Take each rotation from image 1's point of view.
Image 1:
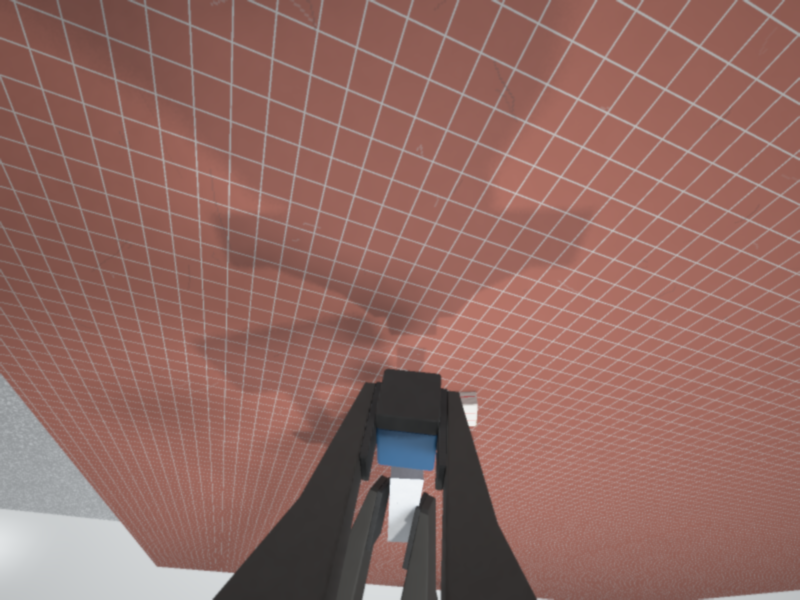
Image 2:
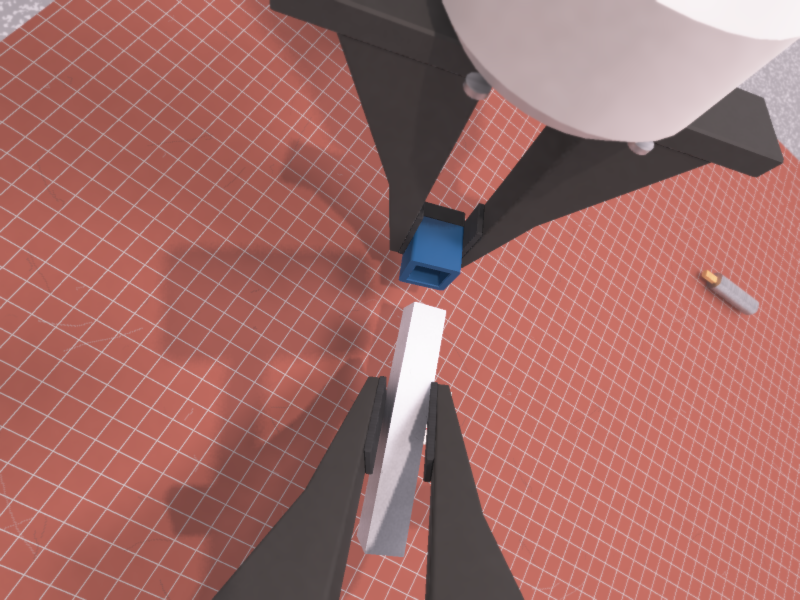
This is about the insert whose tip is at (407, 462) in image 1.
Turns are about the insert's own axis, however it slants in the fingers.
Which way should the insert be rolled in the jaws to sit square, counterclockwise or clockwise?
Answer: Clockwise
